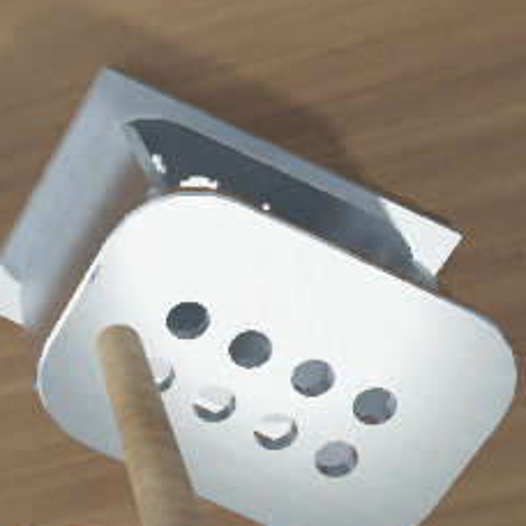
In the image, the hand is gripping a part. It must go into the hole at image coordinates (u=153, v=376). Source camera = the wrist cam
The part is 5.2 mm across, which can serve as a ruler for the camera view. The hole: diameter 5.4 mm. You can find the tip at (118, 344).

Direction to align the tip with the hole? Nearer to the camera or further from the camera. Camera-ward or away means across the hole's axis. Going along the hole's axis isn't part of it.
Further
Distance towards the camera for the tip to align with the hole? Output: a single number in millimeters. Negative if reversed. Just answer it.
-12
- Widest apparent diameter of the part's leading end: 46 px
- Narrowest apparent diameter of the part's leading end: 40 px
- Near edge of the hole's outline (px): (147, 357)
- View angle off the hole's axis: 34.7 degrees
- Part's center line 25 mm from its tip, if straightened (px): (165, 498)
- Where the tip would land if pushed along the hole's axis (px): (105, 302)
